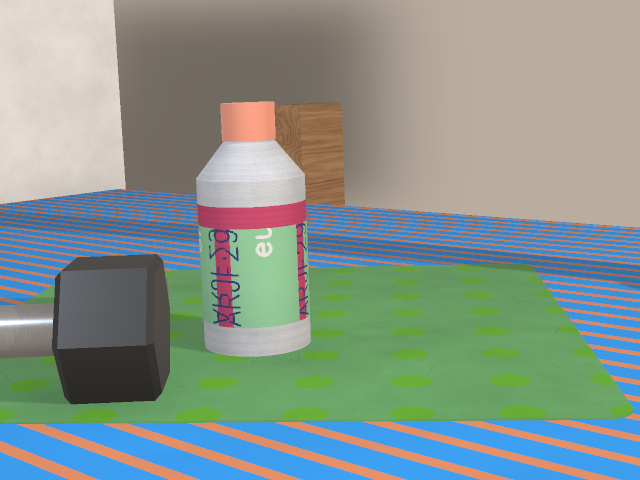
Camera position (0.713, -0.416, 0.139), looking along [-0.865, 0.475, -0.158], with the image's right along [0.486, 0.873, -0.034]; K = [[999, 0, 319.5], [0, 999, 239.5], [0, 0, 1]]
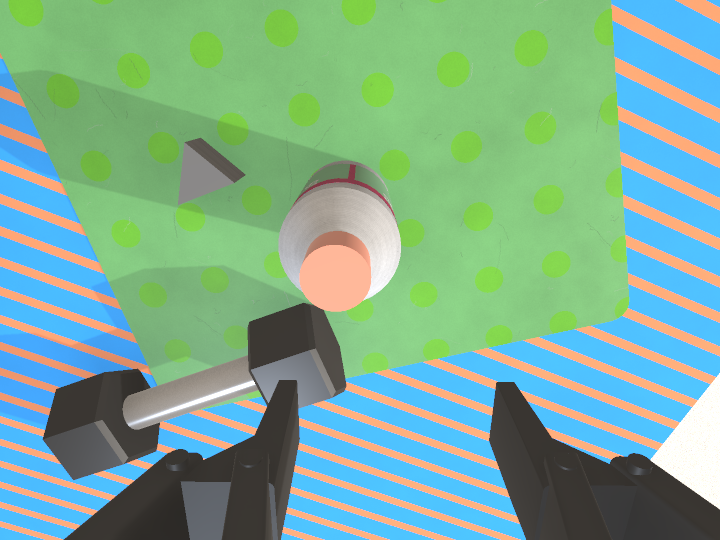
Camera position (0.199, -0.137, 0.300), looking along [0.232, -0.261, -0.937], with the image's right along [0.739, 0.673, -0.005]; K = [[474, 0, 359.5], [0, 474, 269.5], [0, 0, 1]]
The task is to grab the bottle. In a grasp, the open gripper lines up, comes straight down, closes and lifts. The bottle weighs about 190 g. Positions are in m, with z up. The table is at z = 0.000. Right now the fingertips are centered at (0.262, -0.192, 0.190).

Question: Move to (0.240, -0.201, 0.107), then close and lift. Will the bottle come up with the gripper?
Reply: Yes.
